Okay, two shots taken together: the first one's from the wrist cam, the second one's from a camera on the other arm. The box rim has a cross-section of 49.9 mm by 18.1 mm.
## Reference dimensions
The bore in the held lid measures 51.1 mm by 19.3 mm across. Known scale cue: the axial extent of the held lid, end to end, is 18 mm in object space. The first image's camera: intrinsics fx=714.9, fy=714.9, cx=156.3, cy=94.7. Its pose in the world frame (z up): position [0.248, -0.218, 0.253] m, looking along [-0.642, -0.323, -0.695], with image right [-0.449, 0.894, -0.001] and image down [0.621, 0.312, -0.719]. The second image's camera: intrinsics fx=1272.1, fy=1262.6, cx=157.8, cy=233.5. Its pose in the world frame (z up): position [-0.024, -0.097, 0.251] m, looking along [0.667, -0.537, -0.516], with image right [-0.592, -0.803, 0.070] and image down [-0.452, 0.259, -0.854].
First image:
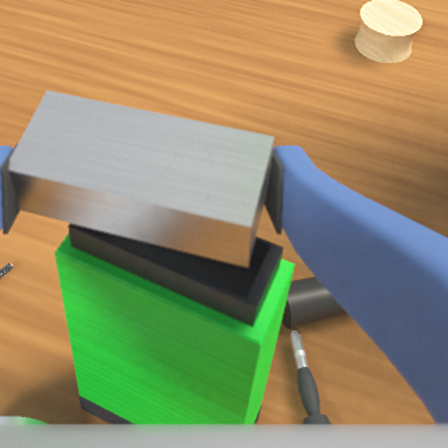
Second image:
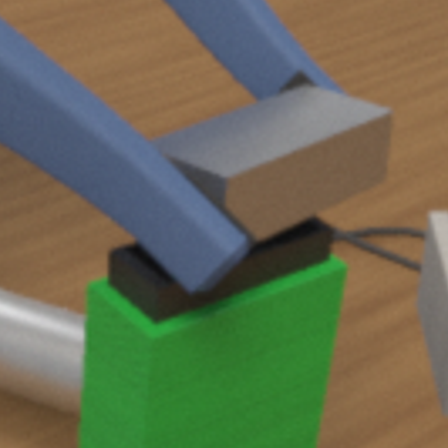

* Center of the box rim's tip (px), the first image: (174, 236)
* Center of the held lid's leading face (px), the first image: (145, 195)
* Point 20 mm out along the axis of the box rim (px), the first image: (175, 184)
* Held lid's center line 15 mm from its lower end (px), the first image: (140, 159)
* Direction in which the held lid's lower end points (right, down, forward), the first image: [0.06, 0.66, 0.75]
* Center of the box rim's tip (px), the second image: (225, 238)
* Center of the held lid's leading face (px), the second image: (266, 200)
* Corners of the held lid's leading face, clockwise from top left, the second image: (137, 220), (302, 153), (385, 182), (223, 258)
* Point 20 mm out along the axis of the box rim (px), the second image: (234, 159)
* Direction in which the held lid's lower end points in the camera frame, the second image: [-0.02, 0.90, 0.44]
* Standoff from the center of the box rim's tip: 8.2 mm
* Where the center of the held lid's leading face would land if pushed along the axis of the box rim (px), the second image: (262, 232)
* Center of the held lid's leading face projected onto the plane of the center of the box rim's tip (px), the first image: (146, 216)
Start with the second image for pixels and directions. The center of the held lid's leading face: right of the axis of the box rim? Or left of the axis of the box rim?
Right
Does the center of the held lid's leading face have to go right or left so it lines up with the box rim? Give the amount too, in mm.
Left, 8.1 mm
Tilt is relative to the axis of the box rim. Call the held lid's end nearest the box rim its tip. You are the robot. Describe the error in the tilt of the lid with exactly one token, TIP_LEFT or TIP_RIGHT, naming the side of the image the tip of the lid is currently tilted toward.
TIP_RIGHT
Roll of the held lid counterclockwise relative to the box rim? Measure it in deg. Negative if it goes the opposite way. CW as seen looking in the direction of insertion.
9
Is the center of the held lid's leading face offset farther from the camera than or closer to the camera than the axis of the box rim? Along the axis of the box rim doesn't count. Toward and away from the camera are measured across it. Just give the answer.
Farther
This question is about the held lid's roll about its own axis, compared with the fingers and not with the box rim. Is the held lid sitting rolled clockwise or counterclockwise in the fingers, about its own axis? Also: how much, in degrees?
Clockwise, 17 degrees
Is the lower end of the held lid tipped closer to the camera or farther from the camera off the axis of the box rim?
Closer
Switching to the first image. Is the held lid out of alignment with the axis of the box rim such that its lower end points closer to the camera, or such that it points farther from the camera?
Farther
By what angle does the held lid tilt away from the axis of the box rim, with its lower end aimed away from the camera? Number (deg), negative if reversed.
5
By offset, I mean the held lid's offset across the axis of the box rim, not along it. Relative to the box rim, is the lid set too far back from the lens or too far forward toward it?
Too far back from the lens, 6.0 mm.
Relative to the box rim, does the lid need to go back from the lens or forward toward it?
Forward toward the lens, 6.0 mm.
